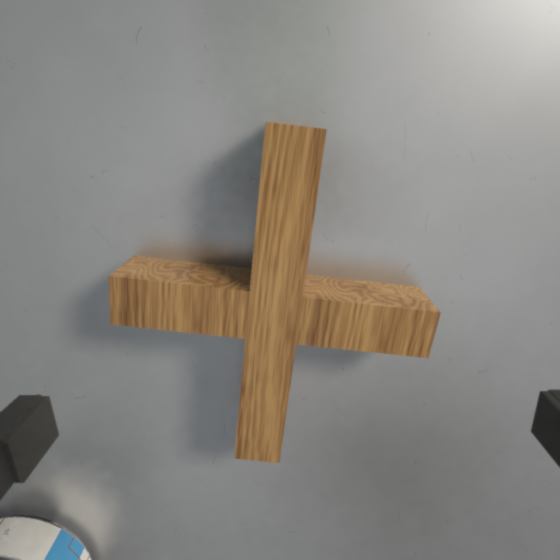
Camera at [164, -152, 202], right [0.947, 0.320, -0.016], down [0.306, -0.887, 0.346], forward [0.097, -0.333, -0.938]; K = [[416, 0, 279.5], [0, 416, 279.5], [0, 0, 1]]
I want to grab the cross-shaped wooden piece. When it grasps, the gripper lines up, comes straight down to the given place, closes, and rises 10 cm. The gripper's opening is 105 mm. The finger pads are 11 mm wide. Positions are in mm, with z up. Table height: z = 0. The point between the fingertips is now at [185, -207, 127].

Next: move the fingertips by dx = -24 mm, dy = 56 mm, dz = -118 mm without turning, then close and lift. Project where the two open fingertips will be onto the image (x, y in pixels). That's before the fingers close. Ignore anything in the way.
[159, 125] and [401, 119]

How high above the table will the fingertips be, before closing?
9 mm

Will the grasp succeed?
Yes

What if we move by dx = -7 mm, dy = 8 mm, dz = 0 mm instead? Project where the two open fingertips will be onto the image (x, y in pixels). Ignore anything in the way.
[26, 376] and [522, 371]

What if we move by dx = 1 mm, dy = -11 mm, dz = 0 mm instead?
[51, 454] and [510, 451]

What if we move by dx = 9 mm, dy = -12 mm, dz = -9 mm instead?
[104, 439] and [521, 436]
